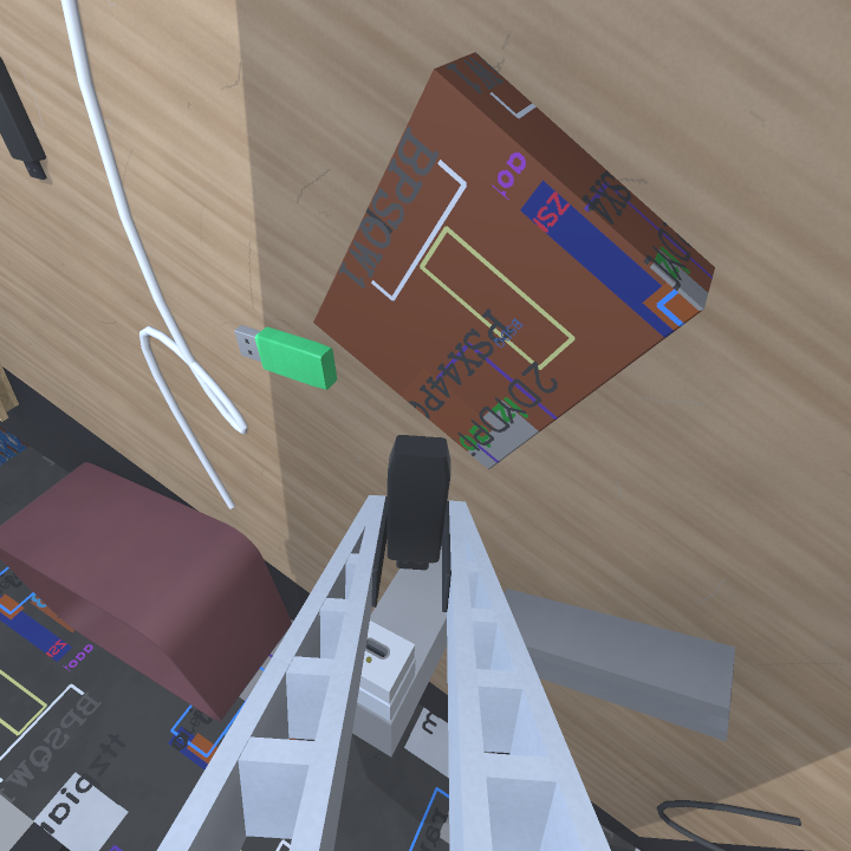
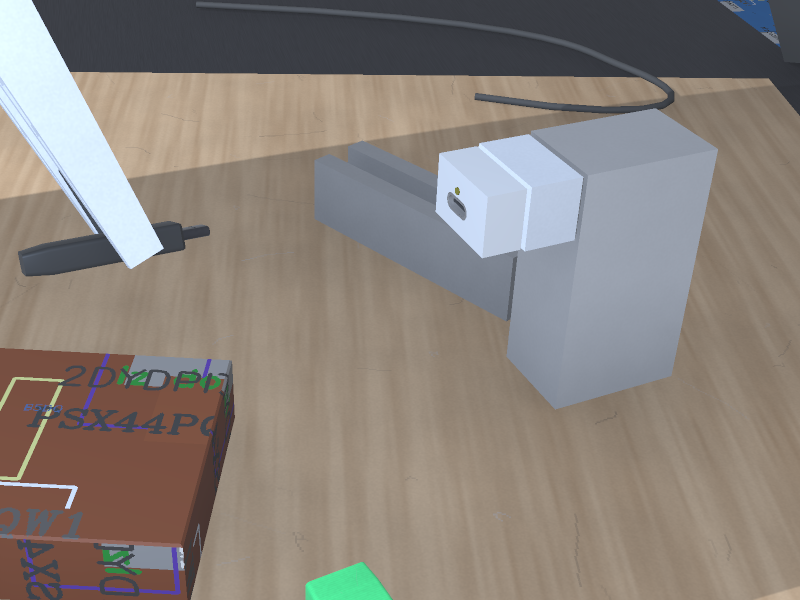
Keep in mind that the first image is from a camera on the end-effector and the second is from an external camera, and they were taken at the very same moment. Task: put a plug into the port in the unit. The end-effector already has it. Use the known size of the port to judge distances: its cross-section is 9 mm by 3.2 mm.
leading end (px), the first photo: (412,565)
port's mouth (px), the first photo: (375,648)
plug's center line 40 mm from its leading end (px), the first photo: (420,460)
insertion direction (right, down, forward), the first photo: [-0.04, 0.71, 0.70]
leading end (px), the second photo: (205,229)
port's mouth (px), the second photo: (456,206)
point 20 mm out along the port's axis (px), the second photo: (387,220)
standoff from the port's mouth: 63 mm
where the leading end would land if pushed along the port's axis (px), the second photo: (434,185)
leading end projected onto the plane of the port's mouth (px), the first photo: (408,665)
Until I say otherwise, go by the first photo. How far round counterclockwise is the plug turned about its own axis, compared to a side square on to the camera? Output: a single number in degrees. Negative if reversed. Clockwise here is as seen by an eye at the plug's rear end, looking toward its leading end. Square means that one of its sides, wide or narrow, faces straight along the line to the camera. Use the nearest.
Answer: 0
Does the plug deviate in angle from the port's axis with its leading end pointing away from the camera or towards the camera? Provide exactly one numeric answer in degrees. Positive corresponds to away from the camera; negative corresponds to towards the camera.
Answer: 0
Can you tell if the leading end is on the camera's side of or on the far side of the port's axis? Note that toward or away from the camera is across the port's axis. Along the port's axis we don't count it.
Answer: camera's side
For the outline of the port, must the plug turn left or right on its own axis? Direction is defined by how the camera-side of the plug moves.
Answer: left
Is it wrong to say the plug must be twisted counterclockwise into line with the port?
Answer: Yes
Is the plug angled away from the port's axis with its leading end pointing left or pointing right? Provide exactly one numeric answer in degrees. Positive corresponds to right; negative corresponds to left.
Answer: -1
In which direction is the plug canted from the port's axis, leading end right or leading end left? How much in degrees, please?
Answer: left, 1°
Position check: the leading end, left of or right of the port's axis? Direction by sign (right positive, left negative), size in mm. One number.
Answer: 11
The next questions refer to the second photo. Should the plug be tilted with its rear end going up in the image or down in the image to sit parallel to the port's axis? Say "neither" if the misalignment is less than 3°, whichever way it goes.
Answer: neither
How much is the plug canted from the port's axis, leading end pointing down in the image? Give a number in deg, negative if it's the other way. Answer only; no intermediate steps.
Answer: 1
